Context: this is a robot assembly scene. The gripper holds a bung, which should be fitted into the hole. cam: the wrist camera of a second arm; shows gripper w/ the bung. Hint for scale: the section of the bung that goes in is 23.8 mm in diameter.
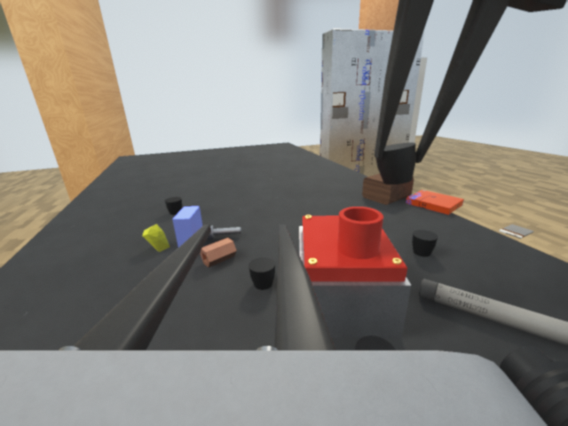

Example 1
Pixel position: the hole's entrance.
(360, 214)
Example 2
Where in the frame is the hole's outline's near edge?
(359, 221)
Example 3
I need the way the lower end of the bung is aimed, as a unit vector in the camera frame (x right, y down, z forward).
[0.21, 0.93, 0.29]
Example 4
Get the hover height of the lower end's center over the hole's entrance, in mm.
25.6 mm
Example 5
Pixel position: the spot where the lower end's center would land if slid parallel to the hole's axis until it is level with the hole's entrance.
(392, 215)
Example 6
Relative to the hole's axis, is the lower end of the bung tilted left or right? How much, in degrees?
right, 12°
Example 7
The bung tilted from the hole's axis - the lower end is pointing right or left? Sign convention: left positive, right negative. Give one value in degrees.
-12
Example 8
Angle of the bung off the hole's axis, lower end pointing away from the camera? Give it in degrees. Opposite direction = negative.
-2
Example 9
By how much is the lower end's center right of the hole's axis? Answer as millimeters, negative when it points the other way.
21.7
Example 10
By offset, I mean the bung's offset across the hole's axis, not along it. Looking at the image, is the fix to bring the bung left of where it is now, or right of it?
The fix is to bring it left.
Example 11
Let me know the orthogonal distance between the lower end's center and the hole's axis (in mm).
22.0 mm
